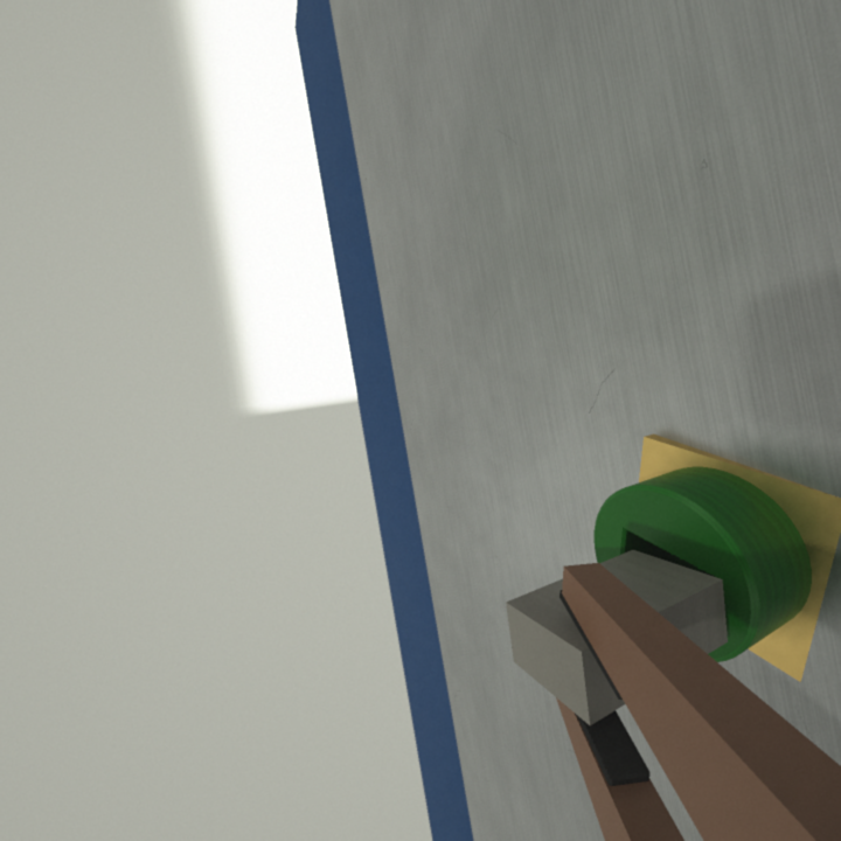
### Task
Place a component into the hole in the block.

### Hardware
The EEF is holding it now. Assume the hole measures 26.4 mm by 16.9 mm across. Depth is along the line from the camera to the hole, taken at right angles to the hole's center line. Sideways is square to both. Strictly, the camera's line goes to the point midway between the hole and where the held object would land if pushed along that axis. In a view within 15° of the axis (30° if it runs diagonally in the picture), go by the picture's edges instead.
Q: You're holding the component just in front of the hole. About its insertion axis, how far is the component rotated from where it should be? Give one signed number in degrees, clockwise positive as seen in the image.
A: -13°
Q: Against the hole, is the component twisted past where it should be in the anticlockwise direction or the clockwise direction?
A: anticlockwise
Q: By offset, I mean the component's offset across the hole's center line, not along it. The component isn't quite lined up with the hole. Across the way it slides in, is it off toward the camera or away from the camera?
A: toward
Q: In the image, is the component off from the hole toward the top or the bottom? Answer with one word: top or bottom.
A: bottom
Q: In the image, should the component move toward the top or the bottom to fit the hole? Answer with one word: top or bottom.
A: top
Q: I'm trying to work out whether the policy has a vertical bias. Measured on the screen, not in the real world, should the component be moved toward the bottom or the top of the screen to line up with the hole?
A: Top
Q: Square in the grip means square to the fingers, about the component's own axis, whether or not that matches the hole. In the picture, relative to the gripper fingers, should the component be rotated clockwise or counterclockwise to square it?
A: It should be rotated clockwise.
